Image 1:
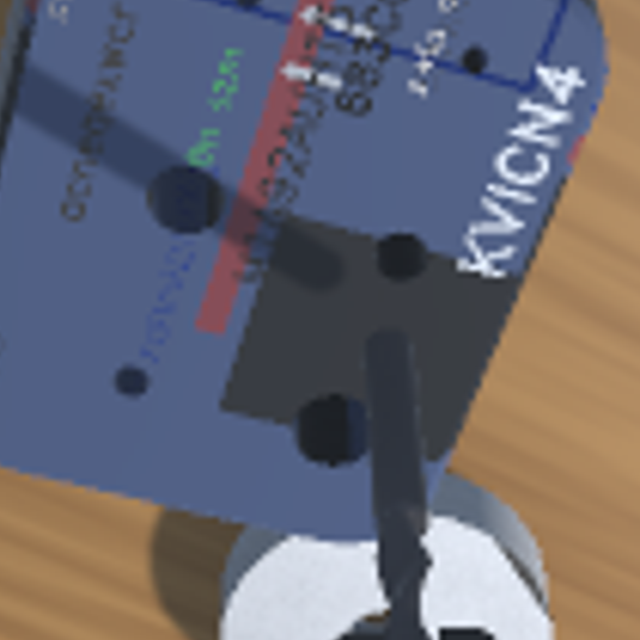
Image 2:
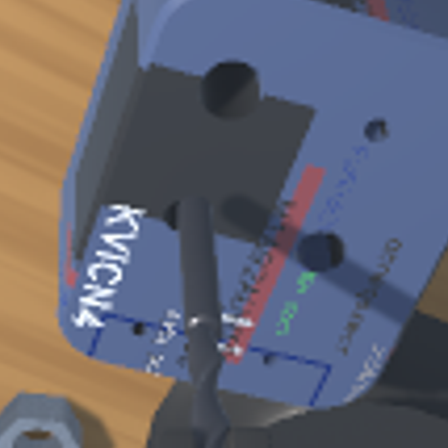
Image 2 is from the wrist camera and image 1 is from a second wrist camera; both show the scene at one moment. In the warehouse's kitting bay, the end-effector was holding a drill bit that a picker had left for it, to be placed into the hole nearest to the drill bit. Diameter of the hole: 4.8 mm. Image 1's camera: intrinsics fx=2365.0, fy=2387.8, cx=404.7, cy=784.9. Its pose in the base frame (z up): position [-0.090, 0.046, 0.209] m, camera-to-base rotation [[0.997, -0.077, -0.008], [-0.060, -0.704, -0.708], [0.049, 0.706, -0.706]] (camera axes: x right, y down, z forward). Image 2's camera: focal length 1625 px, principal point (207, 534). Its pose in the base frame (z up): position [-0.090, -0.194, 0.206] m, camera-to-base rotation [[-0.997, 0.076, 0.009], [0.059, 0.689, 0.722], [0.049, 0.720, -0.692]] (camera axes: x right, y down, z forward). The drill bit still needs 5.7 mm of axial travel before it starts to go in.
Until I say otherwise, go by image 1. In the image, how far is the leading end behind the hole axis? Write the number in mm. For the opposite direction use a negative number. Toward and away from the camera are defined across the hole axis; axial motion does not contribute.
5
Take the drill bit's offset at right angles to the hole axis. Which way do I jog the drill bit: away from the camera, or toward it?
toward
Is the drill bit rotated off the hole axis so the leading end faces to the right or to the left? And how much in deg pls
0°
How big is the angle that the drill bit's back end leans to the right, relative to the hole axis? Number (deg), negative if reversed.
0
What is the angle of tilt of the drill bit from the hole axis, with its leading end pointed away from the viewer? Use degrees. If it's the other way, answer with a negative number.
0
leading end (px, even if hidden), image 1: (388, 346)
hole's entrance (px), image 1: (400, 257)
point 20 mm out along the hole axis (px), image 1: (411, 392)
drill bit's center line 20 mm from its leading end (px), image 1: (398, 488)
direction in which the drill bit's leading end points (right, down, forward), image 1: [-0.05, -0.71, 0.71]
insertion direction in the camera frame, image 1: [-0.05, -0.71, 0.71]
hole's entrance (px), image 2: (182, 217)
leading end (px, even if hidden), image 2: (194, 208)
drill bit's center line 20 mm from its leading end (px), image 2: (202, 306)
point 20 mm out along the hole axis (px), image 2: (189, 312)
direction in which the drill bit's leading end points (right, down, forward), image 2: [-0.05, -0.72, 0.69]
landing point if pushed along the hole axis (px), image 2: (192, 182)
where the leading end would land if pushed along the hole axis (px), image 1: (385, 309)
